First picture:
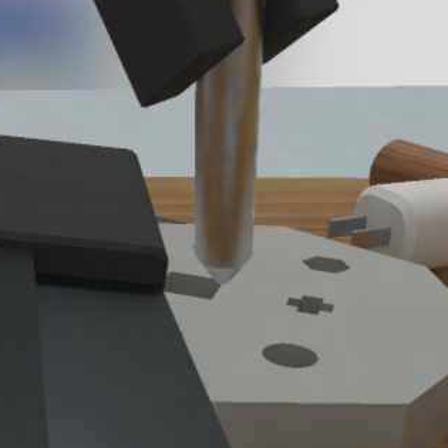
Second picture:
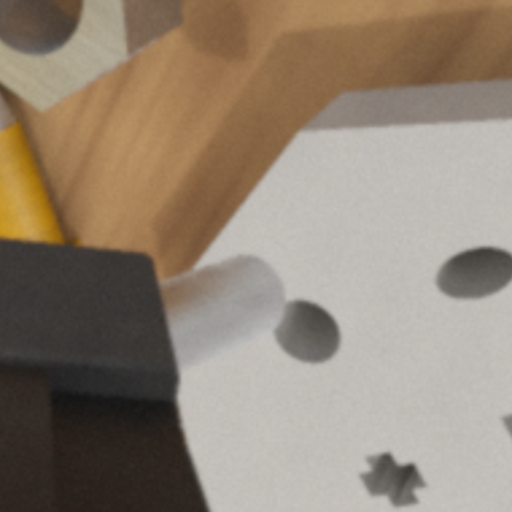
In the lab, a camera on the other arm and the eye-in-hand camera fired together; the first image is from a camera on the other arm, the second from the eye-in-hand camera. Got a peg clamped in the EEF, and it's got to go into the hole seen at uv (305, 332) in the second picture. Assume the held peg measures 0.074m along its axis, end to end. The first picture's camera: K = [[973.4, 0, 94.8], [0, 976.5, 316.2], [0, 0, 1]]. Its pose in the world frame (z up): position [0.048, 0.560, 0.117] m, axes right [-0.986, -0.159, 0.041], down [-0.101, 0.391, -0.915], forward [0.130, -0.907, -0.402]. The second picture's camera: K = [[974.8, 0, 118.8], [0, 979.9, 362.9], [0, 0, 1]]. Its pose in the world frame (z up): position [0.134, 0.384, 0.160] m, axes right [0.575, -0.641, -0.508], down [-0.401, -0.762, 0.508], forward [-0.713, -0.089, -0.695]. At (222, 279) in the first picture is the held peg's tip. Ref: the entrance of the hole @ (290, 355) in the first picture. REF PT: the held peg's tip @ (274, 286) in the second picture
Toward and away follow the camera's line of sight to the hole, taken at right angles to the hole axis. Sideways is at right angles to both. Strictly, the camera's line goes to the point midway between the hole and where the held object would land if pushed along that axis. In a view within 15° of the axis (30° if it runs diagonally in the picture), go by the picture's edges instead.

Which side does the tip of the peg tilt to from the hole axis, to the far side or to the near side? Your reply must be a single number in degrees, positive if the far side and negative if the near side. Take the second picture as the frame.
7

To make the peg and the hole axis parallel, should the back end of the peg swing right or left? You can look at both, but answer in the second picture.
Right

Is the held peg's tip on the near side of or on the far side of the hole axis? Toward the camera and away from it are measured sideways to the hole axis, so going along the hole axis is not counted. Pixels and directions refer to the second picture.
Near side

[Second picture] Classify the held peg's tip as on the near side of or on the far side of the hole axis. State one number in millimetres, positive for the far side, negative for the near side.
-20

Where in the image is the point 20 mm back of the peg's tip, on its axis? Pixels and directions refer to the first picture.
(224, 198)

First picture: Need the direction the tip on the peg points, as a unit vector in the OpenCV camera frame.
[0.06, 0.78, 0.62]

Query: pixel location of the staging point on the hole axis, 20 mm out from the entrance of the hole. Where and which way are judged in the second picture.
(259, 392)

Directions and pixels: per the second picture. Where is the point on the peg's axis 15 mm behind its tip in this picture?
(217, 308)

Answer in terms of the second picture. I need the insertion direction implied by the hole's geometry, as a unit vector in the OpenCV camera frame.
[0.51, -0.51, 0.70]

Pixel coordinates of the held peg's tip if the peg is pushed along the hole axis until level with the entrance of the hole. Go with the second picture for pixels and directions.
(328, 223)

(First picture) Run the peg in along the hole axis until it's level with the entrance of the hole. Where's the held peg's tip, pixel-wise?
(213, 373)

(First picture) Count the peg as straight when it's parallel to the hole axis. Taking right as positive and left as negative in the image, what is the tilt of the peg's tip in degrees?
3°
